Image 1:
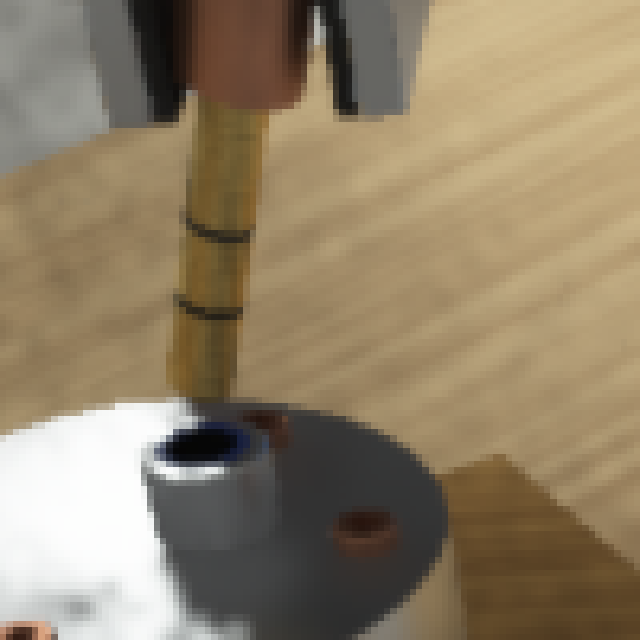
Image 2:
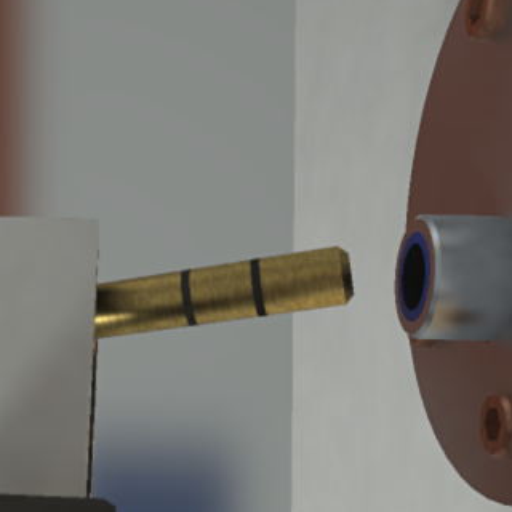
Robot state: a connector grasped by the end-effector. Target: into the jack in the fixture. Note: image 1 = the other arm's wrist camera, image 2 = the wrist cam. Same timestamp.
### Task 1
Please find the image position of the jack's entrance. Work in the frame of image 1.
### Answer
(201, 446)
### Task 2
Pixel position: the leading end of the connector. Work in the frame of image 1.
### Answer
(198, 392)
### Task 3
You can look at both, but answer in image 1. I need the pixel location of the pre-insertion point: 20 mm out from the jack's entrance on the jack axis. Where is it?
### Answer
(159, 241)
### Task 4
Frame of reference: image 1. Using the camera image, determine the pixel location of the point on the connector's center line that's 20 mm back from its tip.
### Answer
(223, 188)
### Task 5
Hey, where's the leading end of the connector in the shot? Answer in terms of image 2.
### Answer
(351, 274)
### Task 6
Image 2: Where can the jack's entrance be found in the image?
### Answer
(413, 277)
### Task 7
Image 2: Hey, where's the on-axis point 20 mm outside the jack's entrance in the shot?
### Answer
(217, 272)
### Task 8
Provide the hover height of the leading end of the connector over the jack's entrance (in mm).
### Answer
5.9
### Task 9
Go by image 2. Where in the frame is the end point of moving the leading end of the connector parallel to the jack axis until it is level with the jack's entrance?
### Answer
(409, 275)
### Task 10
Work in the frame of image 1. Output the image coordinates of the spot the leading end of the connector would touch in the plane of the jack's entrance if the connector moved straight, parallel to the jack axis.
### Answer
(210, 450)
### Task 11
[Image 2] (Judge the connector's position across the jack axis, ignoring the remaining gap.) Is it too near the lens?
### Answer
No
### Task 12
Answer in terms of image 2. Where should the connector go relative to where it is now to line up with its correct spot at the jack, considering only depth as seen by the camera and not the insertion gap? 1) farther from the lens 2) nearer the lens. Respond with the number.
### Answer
2
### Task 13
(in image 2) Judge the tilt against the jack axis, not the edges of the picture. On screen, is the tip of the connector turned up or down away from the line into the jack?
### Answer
up
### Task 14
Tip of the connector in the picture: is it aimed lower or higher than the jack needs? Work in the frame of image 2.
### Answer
higher
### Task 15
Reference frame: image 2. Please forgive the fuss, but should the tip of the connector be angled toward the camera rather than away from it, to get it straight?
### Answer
No
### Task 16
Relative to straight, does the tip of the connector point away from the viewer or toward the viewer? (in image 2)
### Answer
toward
